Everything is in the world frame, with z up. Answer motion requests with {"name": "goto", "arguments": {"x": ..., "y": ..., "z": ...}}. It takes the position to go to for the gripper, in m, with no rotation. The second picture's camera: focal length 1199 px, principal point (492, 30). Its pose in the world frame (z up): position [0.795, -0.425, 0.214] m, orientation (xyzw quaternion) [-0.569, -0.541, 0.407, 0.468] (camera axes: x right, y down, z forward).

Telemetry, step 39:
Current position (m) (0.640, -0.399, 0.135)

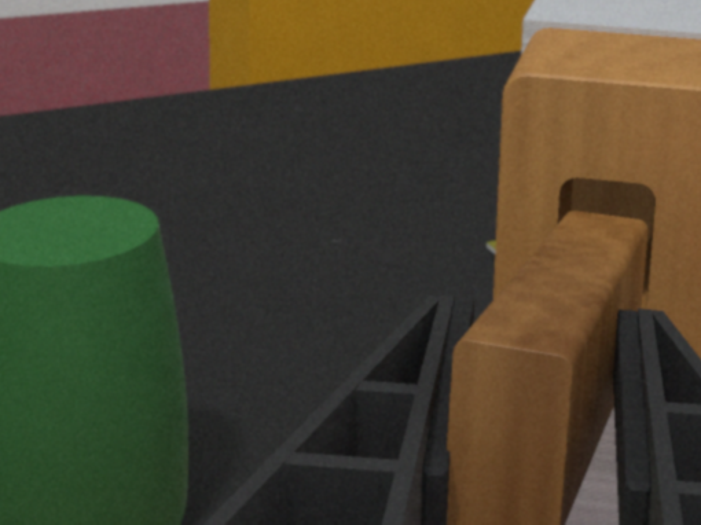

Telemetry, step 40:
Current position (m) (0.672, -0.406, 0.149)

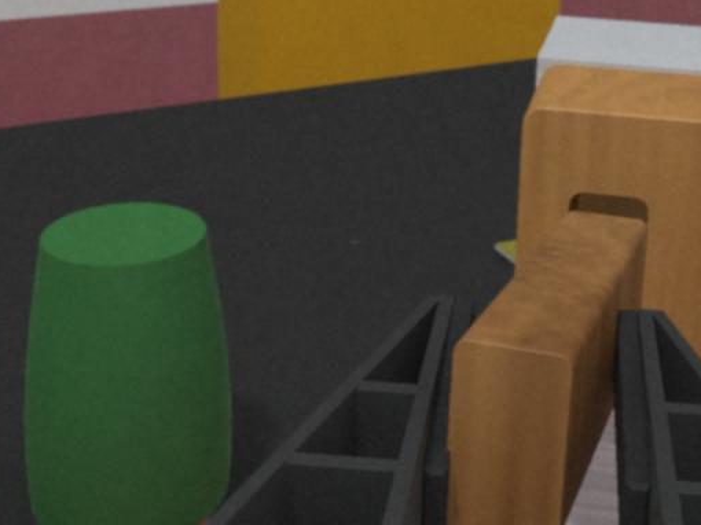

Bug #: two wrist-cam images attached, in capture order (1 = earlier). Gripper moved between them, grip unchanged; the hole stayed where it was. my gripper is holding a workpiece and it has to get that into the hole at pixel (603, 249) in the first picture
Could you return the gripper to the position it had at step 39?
{"name": "goto", "arguments": {"x": 0.640, "y": -0.399, "z": 0.135}}
